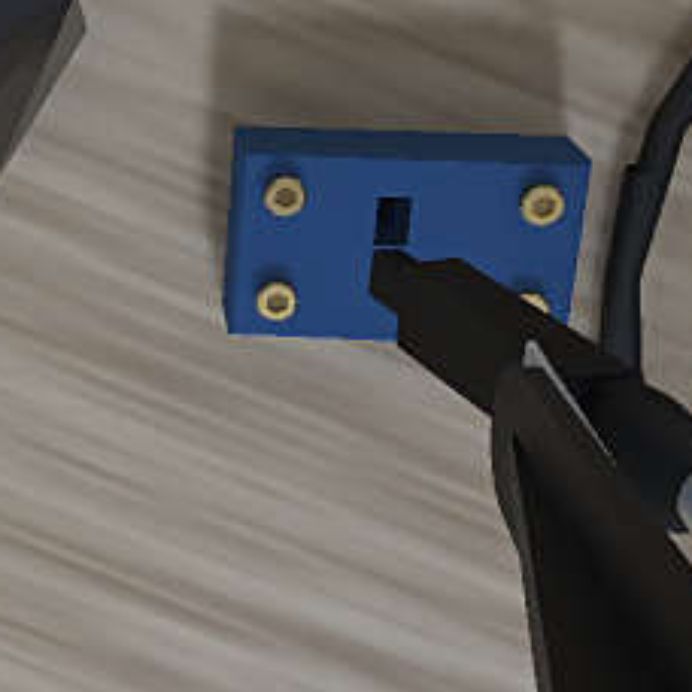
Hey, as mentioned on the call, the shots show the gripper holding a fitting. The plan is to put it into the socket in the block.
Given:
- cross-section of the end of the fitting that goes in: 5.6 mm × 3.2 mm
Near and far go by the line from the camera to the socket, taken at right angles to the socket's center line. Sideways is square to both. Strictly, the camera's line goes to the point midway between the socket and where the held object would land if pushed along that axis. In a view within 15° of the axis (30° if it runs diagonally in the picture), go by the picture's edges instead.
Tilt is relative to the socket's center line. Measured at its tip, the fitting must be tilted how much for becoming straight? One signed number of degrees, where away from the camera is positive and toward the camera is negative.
+11.8°
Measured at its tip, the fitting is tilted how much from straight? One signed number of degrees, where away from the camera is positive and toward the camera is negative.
-11.8°
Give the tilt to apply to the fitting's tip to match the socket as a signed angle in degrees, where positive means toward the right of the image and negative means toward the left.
+18.0°
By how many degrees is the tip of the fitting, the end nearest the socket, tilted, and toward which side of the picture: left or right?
18.0° to the left
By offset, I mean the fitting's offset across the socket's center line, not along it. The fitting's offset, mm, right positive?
-3.7 mm
